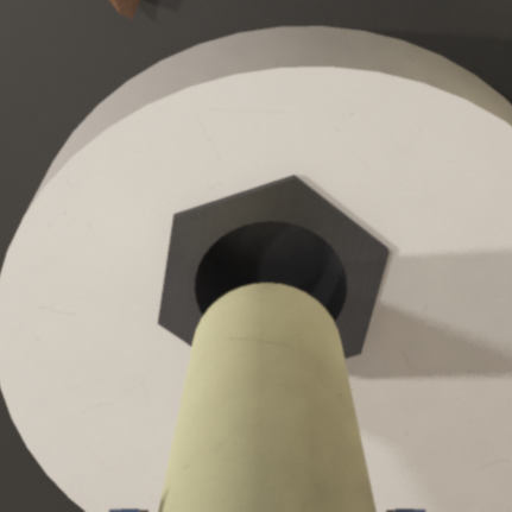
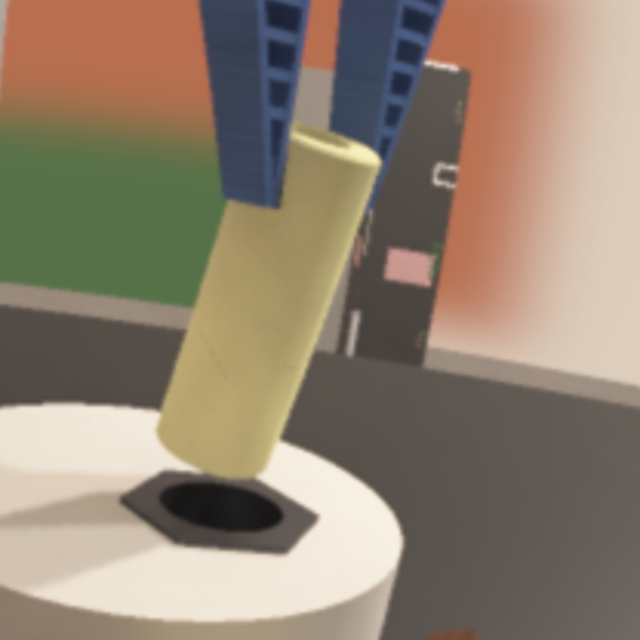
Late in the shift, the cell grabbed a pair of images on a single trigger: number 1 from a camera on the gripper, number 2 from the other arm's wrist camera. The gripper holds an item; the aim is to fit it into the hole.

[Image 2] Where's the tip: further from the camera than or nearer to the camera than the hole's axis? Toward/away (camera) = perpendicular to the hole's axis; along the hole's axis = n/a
Further

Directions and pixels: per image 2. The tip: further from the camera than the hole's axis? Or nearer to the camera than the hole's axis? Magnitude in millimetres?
5.4 mm further

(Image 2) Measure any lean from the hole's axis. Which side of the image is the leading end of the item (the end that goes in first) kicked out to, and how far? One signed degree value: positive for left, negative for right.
10°

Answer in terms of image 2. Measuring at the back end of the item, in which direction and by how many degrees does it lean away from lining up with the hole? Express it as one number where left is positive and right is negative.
-10°

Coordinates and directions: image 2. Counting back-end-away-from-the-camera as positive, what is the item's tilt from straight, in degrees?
-8 degrees

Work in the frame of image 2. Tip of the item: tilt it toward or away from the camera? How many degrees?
Toward, 8°

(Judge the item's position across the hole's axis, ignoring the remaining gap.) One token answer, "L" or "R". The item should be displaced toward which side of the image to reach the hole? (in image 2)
R

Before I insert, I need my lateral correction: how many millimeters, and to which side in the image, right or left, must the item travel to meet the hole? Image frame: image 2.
5.2 mm, right
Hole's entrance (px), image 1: (270, 289)
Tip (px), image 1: (267, 354)
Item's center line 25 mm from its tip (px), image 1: (267, 404)
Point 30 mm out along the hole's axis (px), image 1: (271, 366)
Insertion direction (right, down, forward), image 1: [0.00, -0.47, 0.88]
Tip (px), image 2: (212, 445)
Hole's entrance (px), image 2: (221, 505)
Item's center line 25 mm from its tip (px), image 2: (240, 367)
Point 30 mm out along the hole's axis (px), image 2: (238, 403)
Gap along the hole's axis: 15.3 mm
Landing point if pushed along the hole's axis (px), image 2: (204, 495)
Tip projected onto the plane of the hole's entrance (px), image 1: (267, 315)

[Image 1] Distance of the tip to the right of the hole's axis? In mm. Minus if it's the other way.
-0.9
